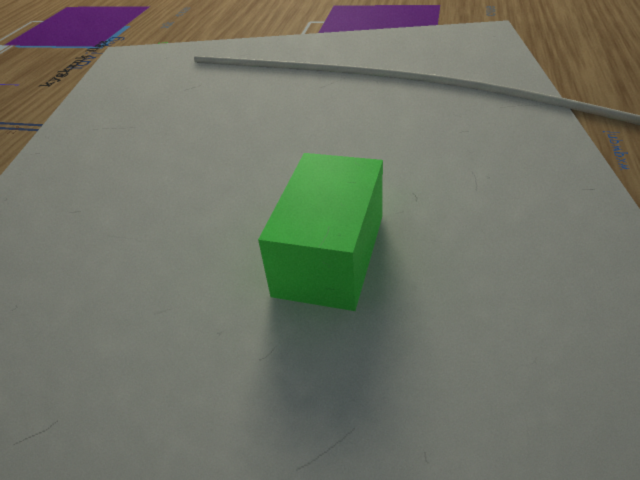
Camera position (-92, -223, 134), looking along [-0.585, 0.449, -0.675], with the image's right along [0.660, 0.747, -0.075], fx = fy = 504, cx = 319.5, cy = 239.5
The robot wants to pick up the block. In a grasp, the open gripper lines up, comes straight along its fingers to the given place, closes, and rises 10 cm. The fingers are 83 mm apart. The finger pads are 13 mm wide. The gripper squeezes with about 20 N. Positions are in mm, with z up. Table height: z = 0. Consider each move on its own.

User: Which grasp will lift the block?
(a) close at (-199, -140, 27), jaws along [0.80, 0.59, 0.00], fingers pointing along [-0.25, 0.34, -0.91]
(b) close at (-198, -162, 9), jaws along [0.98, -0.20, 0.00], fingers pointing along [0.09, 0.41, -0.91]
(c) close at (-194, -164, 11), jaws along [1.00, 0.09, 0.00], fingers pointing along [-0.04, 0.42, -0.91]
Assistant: (a)
